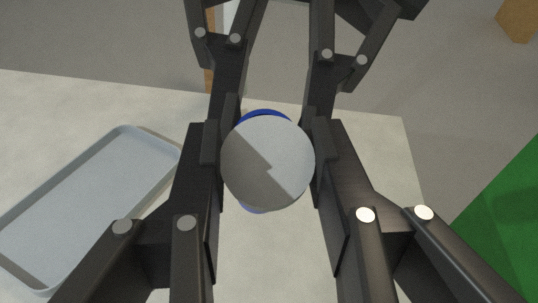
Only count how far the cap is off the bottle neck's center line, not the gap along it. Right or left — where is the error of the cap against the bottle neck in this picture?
Right

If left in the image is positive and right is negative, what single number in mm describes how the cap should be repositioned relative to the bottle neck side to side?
+2.4 mm

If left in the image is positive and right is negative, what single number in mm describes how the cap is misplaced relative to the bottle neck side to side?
-2.4 mm

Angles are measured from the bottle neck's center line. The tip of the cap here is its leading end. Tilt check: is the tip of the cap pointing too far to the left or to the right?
right

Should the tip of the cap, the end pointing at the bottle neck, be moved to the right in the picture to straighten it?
No

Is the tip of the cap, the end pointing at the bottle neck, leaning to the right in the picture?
Yes

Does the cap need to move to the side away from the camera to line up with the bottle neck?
Yes
